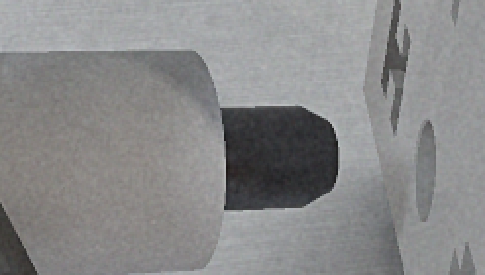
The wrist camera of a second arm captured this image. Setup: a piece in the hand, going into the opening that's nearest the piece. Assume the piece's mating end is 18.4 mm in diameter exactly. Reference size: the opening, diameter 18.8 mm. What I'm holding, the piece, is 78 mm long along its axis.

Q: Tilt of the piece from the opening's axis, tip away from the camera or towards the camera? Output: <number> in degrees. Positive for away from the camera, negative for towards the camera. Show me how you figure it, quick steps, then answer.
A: If it were straight, the piece would be seen about 82° from end-on
It's seen about 69° from end-on
Its tail end leans 82 - 69 = 13° towards the camera, so its tip points away from the camera
Answer: 13
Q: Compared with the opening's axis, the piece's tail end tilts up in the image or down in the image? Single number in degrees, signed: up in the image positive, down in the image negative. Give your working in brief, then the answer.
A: Tip at (324, 155)
50 mm back along its center line: (51, 165)
If it were straight, that would be at (46, 144)
The difference has a component of 21.1 px down in the image
At about 5.76 px/mm, that's 21.1 / 5.76 = 3.7 mm
Its tail end leans asin(3.7 / 50) = 4° that way, so its tip points up in the image
Answer: -4
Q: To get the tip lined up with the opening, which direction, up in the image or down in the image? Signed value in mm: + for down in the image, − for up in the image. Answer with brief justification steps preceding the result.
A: Tip at (324, 155), opening at (424, 171)
Gap along the axis ≈ 19.5 mm
Pushed straight in, it lands at (431, 160)
Its miss has a component of 11.6 px up in the image
Scale that way ≈ 5.46 px/mm
Offset = 11.6 / 5.46 = 2.1 mm
Answer: 2.1
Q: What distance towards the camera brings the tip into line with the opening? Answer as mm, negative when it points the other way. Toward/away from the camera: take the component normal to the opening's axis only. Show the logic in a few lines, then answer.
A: Tip at (324, 155), opening at (424, 171)
Gap along the axis ≈ 19.5 mm
Pushed straight in, it lands at (431, 160)
Its miss has a component of 6.3 px towards the camera
Scale that way ≈ 1.16 px/mm
Offset = 6.3 / 1.16 = 5.4 mm
Answer: -5.4
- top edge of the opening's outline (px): (426, 120)
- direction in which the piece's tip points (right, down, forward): [0.95, -0.06, 0.31]
